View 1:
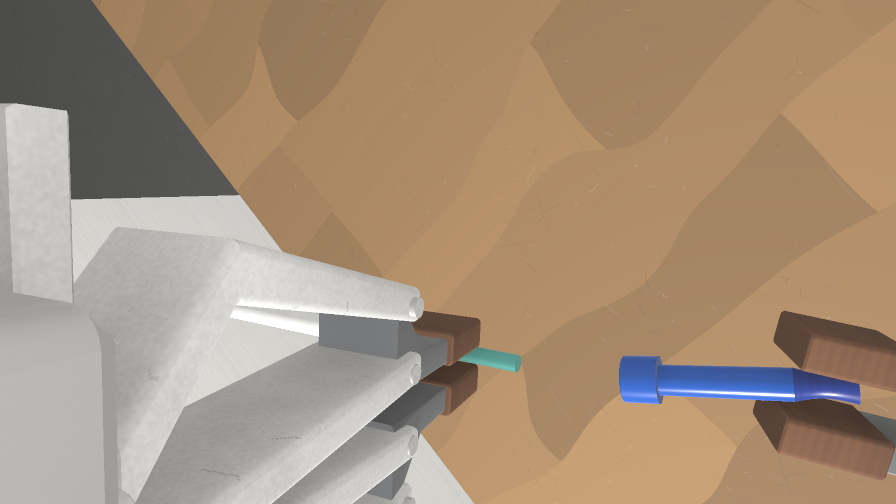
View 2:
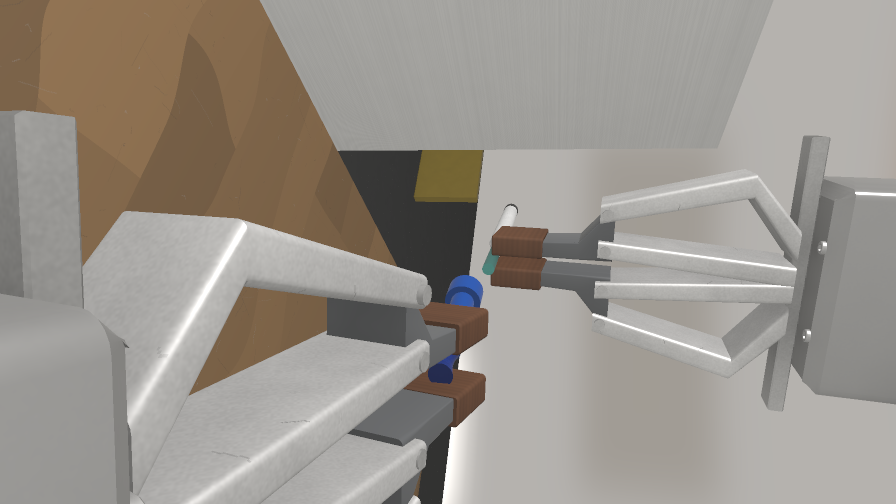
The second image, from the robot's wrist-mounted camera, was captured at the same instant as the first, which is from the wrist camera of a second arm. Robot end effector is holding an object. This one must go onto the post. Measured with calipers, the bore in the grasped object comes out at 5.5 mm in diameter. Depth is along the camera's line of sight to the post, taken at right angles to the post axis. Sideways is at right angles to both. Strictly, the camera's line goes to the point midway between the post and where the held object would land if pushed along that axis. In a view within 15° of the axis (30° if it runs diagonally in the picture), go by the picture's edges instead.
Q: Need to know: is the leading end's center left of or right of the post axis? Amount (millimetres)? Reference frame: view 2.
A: left, 5 mm
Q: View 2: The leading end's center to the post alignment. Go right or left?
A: right
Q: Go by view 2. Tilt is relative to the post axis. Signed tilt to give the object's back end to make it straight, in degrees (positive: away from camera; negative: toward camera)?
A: -9°
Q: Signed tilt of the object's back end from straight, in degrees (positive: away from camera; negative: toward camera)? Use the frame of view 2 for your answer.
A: +9°
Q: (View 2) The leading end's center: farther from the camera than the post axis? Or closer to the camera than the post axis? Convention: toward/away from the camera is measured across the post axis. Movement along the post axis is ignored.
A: farther
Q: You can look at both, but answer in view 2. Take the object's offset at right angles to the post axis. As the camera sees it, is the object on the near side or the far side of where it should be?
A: the far side
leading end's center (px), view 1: [624, 378]
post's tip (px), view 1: [518, 363]
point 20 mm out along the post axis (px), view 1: [586, 377]
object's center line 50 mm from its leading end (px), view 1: [844, 386]
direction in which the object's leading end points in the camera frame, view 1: [-0.87, 0.07, 0.49]
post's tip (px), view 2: [488, 269]
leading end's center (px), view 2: [466, 290]
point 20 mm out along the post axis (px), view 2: [482, 283]
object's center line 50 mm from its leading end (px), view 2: [442, 369]
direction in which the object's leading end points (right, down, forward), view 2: [0.16, -0.40, 0.90]
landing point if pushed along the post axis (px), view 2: [476, 268]
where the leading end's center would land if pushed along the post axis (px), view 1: [524, 359]
